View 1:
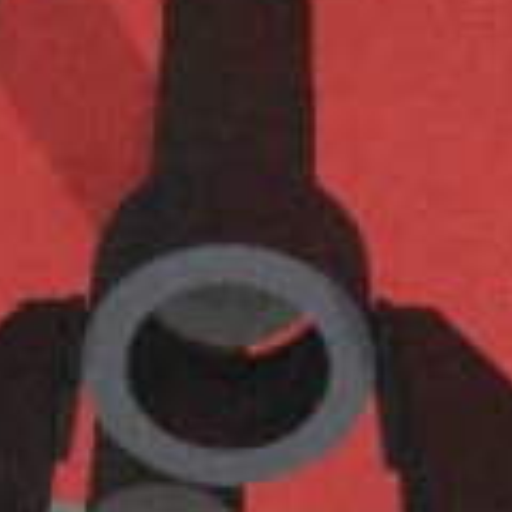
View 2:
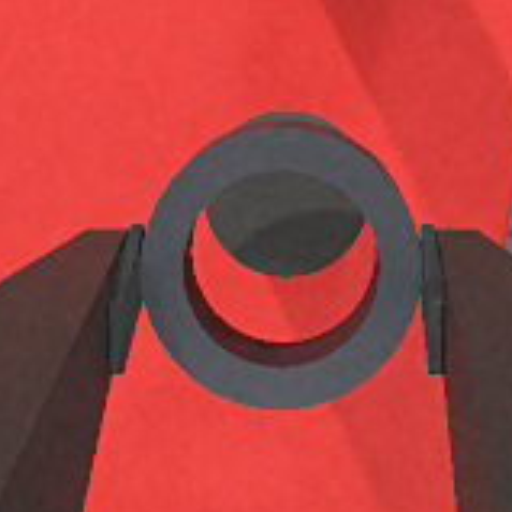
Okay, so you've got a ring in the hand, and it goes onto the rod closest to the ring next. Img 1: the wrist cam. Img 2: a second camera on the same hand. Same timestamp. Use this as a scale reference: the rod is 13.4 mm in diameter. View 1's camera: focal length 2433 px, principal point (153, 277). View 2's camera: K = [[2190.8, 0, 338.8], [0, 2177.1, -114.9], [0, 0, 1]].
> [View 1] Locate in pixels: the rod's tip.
(229, 277)

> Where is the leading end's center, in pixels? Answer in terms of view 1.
(231, 276)

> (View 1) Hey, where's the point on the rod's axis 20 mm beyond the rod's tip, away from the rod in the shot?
(224, 448)

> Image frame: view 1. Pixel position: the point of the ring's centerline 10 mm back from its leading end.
(228, 354)

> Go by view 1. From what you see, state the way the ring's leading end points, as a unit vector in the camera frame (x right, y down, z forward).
[0.05, -0.55, 0.84]

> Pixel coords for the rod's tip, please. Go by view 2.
(286, 193)

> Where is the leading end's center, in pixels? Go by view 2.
(283, 250)

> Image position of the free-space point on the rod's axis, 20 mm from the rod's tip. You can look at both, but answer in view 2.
(281, 201)

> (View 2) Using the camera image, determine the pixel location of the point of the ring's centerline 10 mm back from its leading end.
(281, 265)

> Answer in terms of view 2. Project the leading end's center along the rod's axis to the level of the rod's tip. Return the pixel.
(285, 246)

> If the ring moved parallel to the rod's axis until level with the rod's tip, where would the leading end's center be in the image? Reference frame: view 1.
(232, 231)

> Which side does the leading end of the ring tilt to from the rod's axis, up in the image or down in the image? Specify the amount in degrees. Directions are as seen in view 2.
up, 3°

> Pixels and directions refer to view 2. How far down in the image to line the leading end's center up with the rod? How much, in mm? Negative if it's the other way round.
-4.2

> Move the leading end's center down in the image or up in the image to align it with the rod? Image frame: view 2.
up

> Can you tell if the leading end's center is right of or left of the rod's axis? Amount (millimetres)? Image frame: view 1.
right, 0.1 mm
